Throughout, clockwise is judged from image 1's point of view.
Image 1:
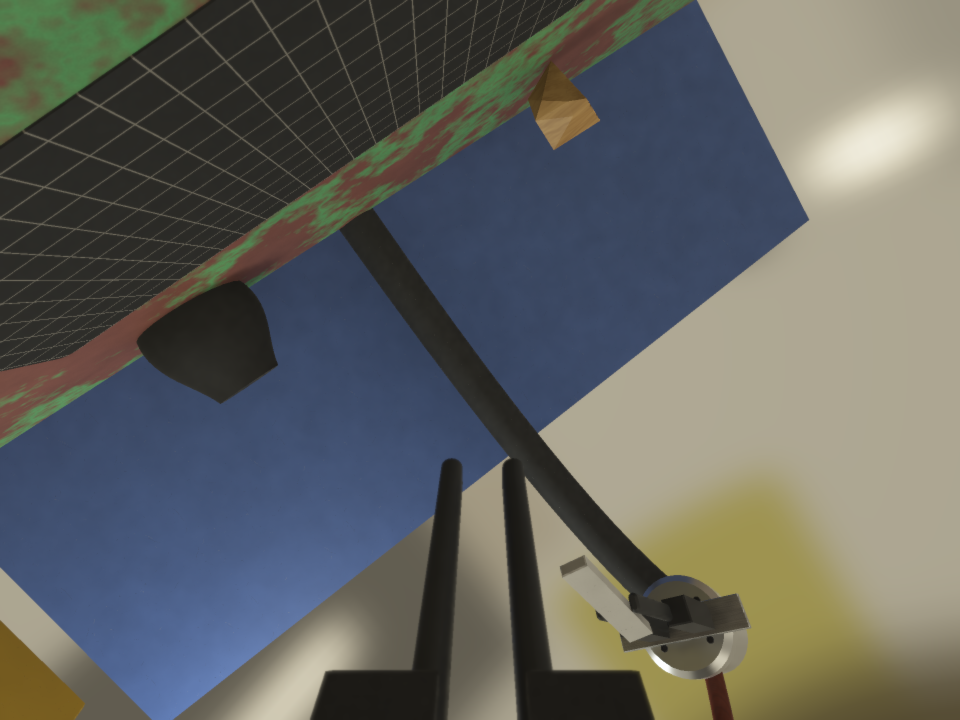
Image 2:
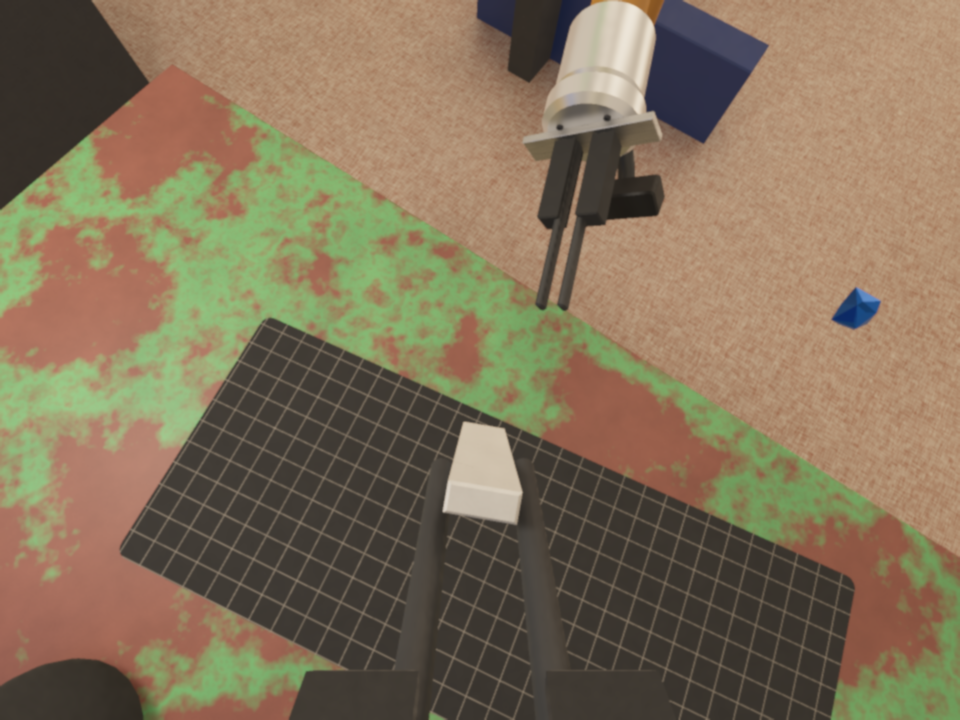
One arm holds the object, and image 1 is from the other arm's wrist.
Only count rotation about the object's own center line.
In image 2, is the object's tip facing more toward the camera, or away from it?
away

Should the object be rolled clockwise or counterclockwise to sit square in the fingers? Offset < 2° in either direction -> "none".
clockwise

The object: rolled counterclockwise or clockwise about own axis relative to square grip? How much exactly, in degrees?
counterclockwise, 9.7°
